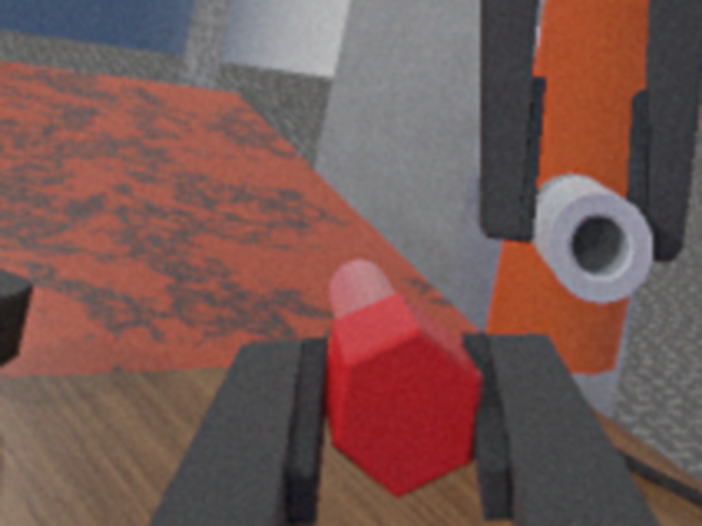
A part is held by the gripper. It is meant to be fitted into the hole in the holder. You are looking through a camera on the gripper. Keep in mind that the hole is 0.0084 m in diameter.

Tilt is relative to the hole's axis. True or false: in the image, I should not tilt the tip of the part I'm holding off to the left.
True
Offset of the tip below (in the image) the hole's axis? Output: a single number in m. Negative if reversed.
0.0024
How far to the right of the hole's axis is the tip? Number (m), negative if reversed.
-0.0349
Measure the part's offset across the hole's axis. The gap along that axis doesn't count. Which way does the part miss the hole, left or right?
left
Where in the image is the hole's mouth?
(600, 247)
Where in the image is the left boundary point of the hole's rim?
(572, 247)
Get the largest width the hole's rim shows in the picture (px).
60 px
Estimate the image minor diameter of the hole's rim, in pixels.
56 px
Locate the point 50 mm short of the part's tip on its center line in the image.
(398, 388)
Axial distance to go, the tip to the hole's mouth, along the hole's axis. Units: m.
Can't tell exactly when looking along the axis: probably 0.0040 to 0.0250 m. A look from the side would help.
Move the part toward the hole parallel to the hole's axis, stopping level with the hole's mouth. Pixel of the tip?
(361, 264)
